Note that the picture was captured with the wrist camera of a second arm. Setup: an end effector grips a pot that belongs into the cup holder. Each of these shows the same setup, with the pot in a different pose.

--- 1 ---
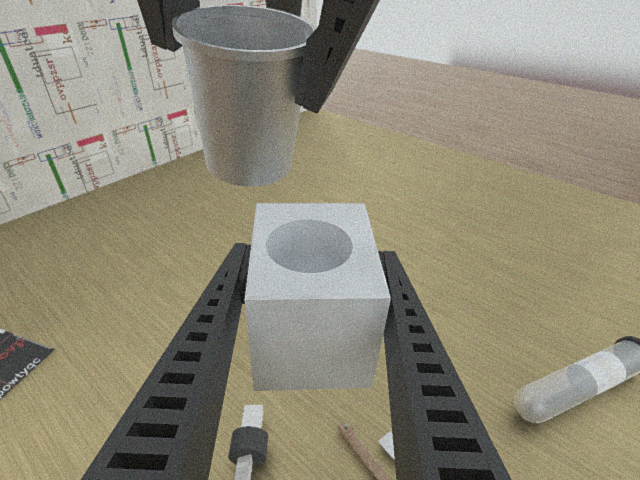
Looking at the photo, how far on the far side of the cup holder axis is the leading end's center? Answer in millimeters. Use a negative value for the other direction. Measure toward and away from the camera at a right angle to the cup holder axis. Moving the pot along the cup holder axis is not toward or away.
+7.7
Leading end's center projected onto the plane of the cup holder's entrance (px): (254,231)

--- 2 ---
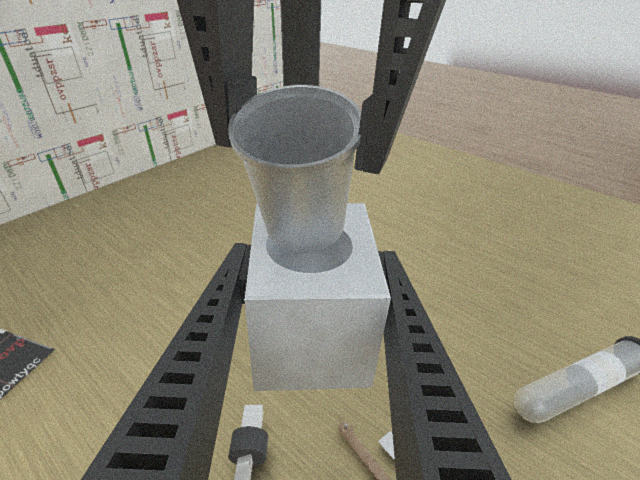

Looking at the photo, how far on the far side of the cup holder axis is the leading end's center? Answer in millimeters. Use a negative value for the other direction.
+2.0
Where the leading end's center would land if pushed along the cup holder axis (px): (304,240)

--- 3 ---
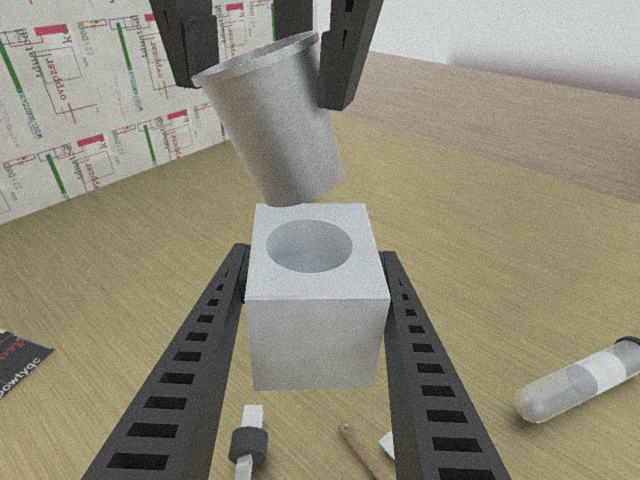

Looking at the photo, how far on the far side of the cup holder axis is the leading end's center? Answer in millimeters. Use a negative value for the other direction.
+0.8
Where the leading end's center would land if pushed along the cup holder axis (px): (301,242)

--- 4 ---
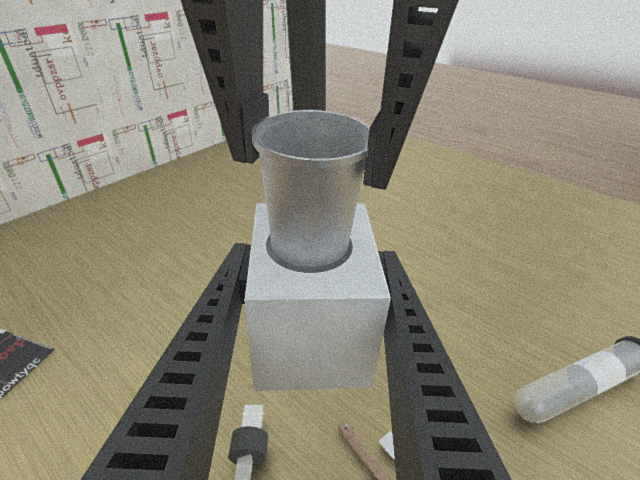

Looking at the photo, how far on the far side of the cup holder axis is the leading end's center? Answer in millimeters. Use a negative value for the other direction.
+0.6
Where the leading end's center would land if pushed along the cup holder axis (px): (309,242)

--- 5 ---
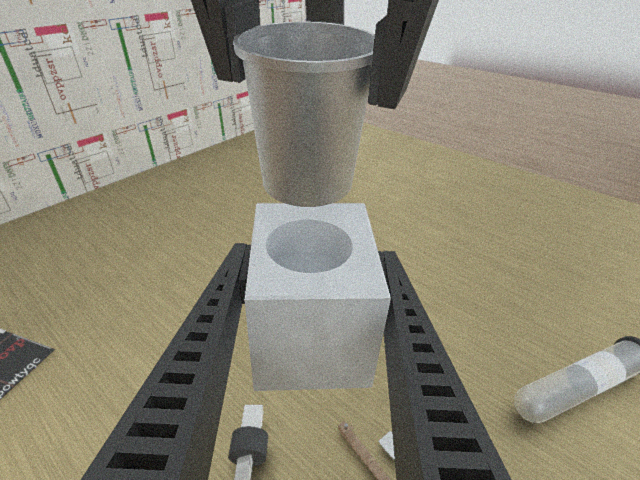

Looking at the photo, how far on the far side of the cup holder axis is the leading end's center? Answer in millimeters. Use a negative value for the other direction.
-2.7
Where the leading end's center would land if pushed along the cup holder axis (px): (305,248)

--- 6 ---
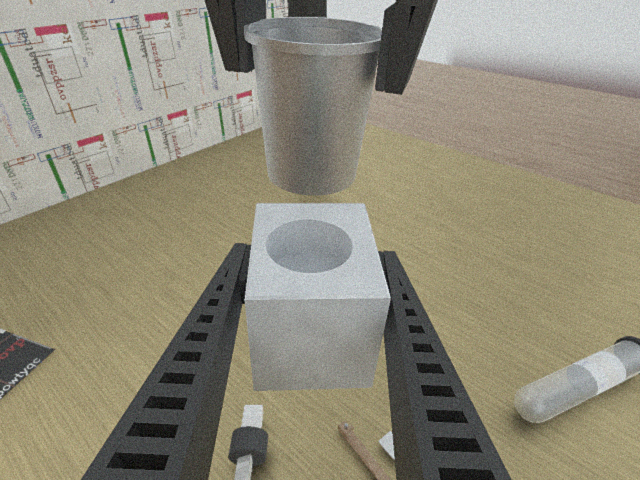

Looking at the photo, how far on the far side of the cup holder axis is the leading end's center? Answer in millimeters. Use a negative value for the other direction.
0.0
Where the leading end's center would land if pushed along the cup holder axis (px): (309,244)
